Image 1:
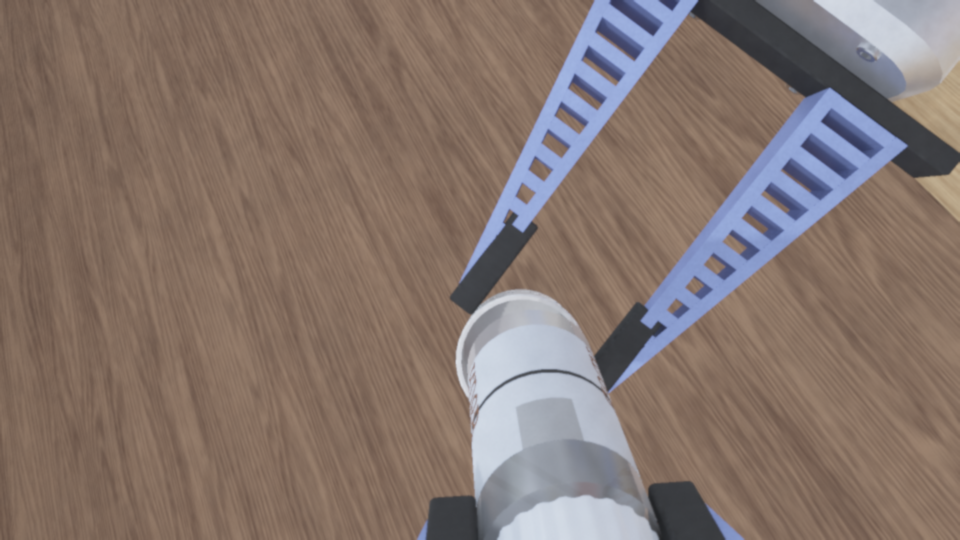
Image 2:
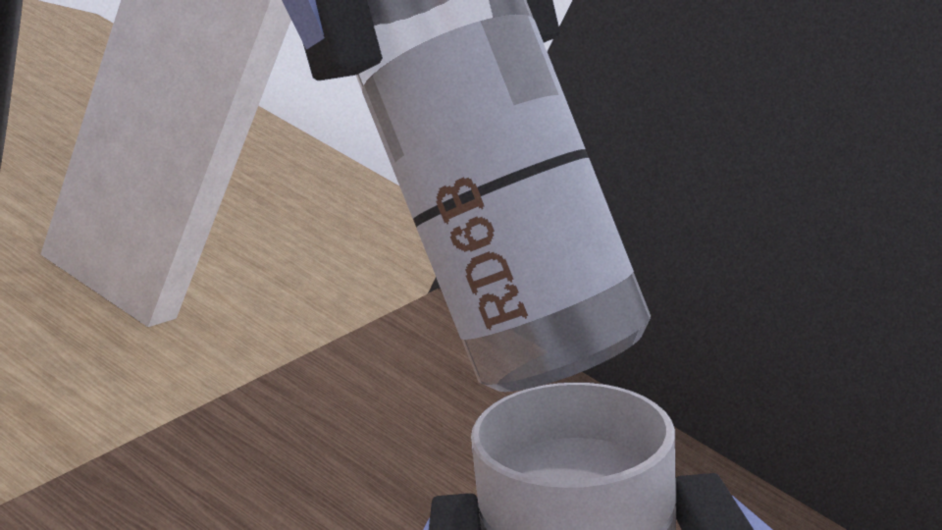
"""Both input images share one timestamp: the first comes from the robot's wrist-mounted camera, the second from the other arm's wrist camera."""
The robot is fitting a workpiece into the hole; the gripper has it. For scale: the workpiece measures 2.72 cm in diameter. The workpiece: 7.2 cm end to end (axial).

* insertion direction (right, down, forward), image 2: [0.10, 0.95, 0.28]

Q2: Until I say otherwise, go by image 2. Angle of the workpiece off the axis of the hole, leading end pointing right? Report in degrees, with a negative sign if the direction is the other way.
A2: 18

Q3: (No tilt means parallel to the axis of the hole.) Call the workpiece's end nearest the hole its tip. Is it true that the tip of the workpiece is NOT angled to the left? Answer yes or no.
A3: yes
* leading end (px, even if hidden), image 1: [528, 361]
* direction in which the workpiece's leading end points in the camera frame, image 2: [0.37, 0.93, 0.02]
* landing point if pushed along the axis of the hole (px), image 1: [527, 353]

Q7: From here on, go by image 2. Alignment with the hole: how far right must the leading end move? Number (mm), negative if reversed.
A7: -0.2

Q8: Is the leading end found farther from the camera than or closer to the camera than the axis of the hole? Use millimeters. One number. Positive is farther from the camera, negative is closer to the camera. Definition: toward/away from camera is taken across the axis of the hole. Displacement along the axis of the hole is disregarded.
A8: -2.0

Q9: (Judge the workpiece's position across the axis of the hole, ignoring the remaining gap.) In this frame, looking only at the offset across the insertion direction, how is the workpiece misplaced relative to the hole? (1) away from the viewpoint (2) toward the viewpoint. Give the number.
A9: 2
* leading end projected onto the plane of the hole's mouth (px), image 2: [572, 433]
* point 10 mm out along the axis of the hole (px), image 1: [523, 366]
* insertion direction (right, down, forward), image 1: [0.04, -0.02, 1.00]
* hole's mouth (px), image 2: [570, 426]
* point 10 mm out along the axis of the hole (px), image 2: [566, 368]
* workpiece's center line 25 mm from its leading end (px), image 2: [505, 202]
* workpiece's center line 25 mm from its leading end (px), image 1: [543, 427]
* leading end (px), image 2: [567, 359]
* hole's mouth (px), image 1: [522, 360]

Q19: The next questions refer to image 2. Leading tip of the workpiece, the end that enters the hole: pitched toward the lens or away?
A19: Toward the lens

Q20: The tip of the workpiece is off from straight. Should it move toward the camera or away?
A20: away

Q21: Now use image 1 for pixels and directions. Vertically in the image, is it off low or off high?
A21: High

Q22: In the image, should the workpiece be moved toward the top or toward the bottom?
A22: Bottom

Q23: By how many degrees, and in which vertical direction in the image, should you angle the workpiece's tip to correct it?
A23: 21° down

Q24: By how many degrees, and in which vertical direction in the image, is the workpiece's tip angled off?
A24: 21° up
